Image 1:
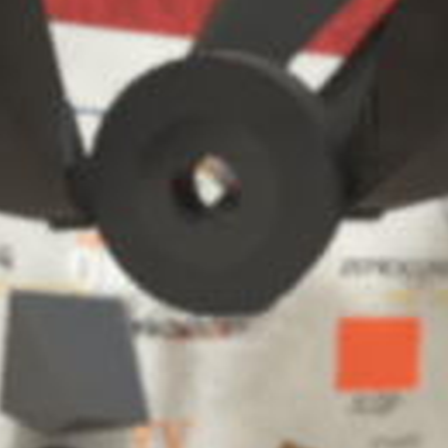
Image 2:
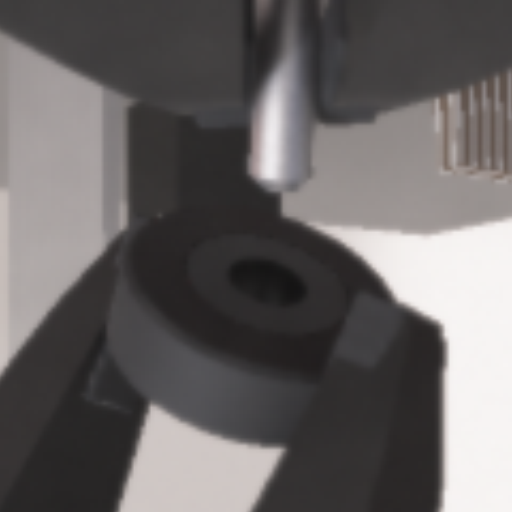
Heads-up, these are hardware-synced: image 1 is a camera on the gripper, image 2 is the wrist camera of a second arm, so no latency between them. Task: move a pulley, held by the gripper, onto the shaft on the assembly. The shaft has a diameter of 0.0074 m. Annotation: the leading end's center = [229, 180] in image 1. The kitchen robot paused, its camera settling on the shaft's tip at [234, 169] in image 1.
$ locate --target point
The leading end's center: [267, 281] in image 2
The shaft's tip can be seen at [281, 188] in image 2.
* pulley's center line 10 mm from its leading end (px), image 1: [206, 192]
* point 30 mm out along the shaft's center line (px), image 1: [249, 200]
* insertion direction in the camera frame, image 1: [-0.02, -0.34, 0.94]
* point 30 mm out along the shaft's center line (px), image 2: [269, 425]
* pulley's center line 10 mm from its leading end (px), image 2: [246, 345]
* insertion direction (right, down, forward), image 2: [0.03, -0.95, -0.32]
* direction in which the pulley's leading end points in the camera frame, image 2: [0.25, -0.78, -0.57]
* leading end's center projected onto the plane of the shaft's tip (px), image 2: [272, 186]
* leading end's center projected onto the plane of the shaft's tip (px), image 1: [224, 169]

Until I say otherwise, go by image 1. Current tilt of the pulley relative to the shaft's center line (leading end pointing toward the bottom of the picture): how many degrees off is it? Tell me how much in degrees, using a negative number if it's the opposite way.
-2

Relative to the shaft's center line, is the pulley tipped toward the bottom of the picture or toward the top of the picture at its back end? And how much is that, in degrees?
down, 2°

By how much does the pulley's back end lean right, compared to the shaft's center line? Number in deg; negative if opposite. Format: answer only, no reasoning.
-21

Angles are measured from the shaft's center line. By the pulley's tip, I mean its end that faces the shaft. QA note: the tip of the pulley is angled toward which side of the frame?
Right
